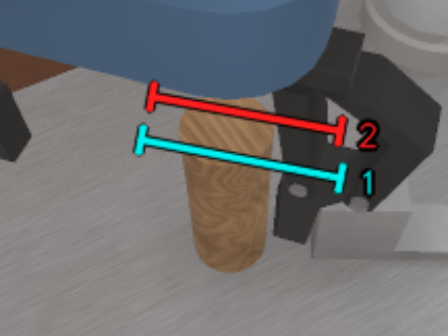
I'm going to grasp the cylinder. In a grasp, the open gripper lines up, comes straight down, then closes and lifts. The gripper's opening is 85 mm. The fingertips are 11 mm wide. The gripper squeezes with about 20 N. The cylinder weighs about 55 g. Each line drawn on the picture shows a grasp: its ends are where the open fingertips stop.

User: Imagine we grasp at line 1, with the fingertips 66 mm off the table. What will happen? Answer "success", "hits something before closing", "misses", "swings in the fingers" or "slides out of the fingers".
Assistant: success
